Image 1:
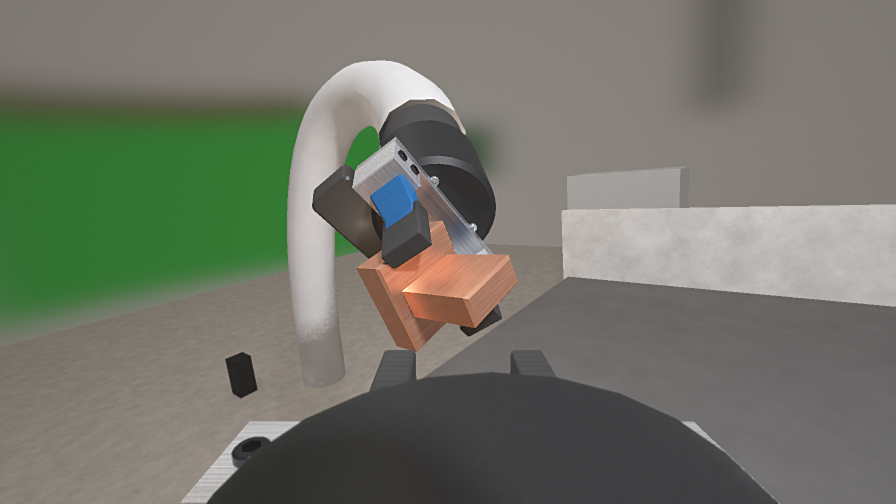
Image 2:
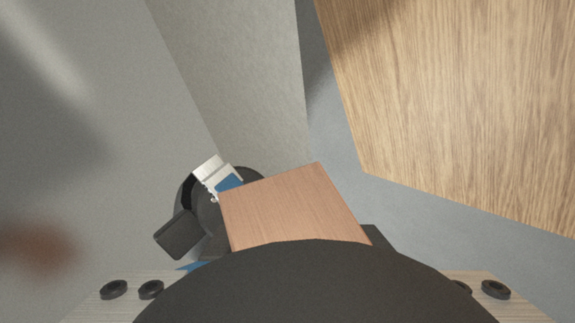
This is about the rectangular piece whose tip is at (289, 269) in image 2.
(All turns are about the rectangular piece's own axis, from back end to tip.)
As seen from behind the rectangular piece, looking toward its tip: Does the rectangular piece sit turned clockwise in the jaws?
No

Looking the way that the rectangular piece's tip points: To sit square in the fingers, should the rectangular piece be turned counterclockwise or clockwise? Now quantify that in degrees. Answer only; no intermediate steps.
22.1 degrees clockwise

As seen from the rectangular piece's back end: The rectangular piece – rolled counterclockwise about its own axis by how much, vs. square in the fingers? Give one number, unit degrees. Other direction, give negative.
22.1
